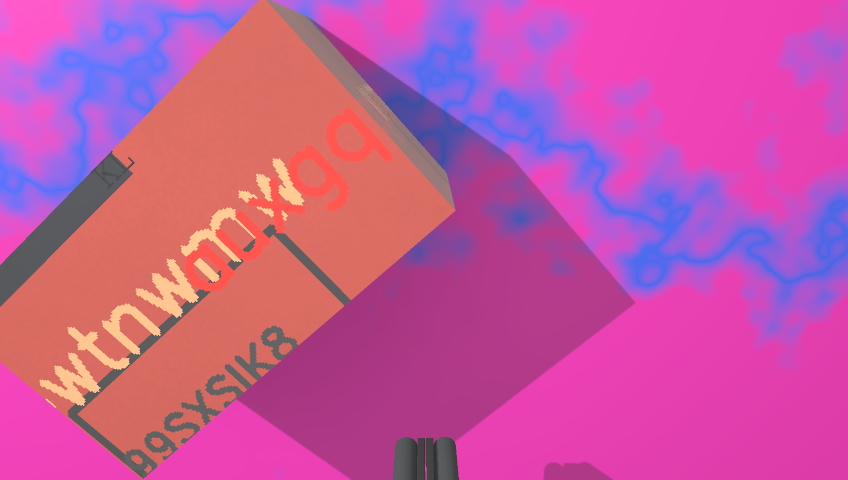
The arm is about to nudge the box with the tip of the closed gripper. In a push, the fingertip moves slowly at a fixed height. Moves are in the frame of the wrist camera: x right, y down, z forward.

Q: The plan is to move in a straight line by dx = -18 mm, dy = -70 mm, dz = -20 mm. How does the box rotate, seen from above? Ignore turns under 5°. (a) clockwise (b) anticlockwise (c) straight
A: b

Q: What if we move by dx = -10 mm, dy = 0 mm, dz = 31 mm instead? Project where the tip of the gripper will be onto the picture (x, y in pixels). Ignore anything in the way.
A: [383, 425]
